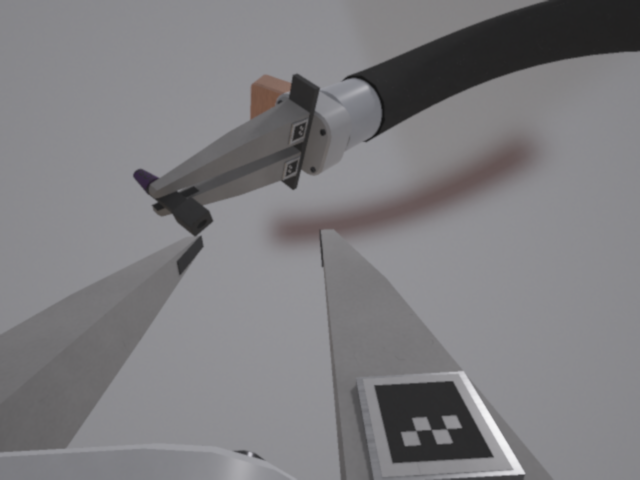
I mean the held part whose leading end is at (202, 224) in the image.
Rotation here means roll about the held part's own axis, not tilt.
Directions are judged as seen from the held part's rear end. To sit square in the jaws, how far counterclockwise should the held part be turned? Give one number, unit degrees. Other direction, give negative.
14
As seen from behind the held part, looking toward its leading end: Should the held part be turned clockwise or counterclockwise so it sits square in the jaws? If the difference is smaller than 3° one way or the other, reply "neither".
counterclockwise
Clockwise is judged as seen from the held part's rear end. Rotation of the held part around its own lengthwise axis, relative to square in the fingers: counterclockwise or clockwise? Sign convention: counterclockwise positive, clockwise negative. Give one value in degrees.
-14
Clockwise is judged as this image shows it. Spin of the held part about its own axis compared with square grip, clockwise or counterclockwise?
counterclockwise
